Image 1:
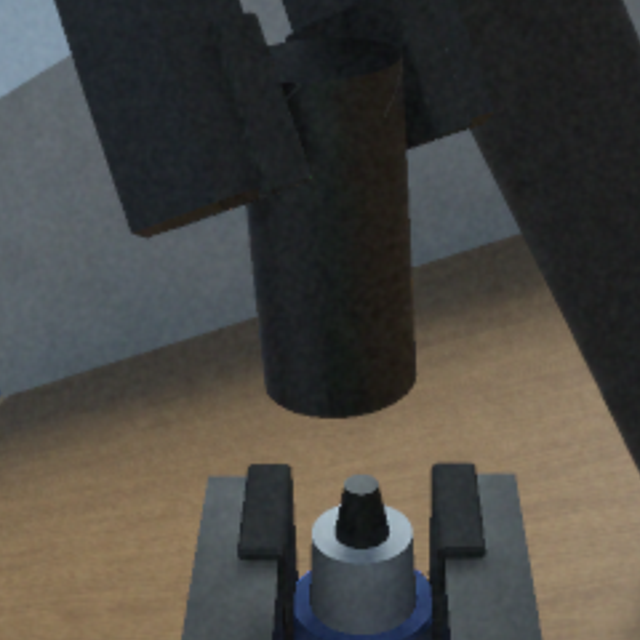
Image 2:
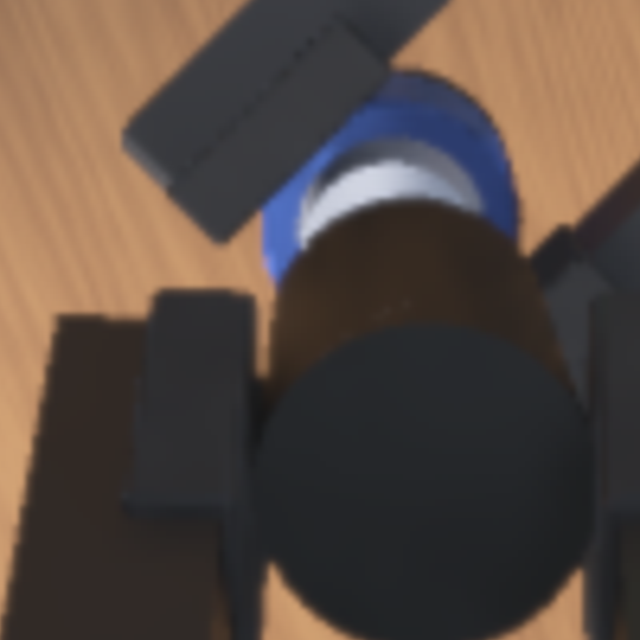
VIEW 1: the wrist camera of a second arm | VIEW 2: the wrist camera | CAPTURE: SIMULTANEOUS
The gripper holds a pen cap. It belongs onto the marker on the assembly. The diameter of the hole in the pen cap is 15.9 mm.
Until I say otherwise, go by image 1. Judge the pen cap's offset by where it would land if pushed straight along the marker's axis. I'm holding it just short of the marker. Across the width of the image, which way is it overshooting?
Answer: To the left.

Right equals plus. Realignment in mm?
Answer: 2 mm

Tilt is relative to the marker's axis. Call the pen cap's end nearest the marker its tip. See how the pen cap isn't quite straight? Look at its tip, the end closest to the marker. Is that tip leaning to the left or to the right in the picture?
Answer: Right

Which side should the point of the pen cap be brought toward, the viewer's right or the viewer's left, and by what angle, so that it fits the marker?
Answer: The viewer's left, 3°
